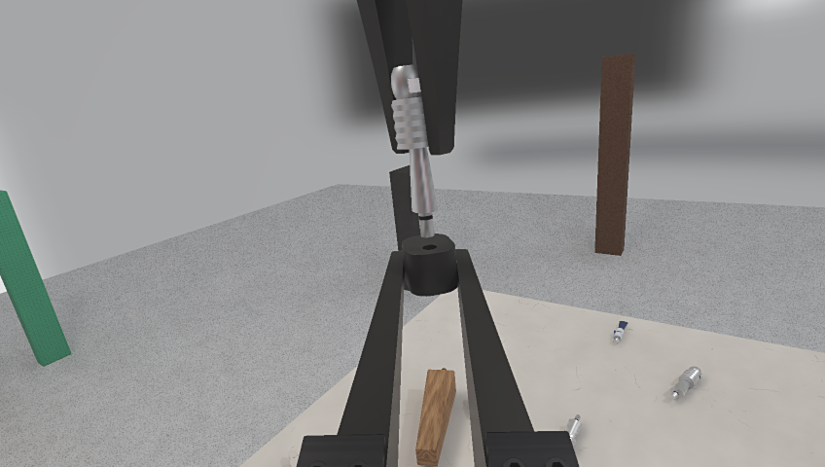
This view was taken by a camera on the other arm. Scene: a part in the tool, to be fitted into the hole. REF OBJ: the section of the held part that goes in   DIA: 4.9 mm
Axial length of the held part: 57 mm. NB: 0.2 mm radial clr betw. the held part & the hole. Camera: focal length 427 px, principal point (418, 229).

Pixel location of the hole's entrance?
(429, 247)
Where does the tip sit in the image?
(427, 235)
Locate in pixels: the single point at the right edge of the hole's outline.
(436, 246)
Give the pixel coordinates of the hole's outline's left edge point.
(422, 247)
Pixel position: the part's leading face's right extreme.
(434, 234)
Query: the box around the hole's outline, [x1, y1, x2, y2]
[422, 244, 436, 249]
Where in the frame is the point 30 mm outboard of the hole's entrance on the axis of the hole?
(421, 164)
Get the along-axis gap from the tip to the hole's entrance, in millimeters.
5.0 mm
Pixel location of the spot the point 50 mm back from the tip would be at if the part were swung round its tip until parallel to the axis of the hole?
(413, 88)
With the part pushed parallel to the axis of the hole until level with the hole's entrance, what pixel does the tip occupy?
(429, 248)
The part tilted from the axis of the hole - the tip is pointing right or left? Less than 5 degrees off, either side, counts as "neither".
neither
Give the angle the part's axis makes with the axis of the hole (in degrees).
2 degrees
